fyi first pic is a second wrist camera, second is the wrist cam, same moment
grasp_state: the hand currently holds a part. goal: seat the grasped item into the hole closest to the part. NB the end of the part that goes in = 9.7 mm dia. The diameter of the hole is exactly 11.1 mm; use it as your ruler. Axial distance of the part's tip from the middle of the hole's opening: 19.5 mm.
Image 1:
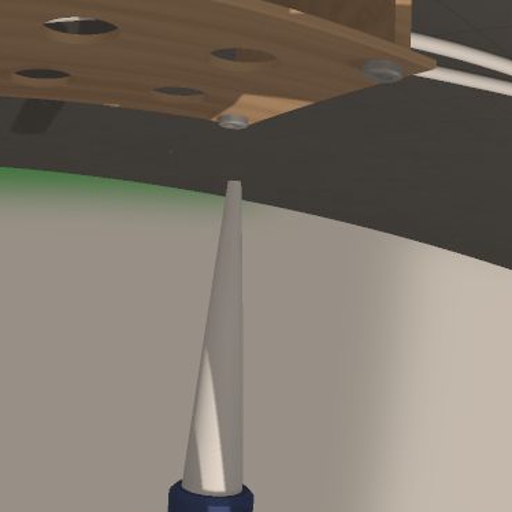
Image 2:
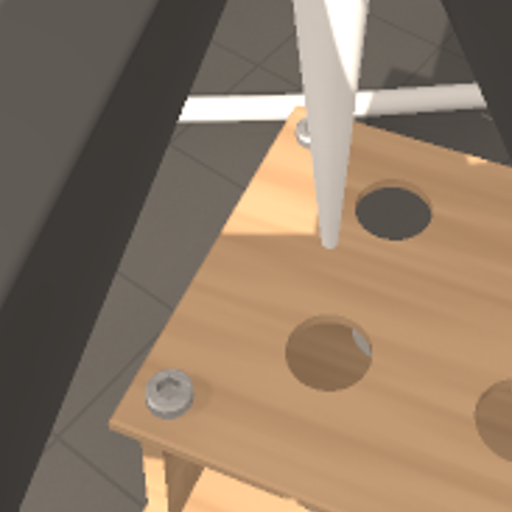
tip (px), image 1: (234, 181)
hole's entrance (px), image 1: (243, 60)
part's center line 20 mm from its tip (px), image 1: (225, 311)
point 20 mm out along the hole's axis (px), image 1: (234, 183)
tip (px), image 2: (329, 242)
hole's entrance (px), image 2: (328, 351)
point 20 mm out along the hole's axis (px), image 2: (329, 243)
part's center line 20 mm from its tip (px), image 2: (330, 118)
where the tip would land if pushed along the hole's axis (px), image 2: (329, 348)
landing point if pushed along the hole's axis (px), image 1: (242, 61)

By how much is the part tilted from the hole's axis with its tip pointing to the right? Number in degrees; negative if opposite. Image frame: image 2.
0

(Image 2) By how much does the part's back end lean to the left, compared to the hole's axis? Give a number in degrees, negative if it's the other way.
0

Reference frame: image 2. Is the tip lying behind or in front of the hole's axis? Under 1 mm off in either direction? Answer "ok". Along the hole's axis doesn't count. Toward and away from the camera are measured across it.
ok

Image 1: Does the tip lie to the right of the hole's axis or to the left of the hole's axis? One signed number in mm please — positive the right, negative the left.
-0.1
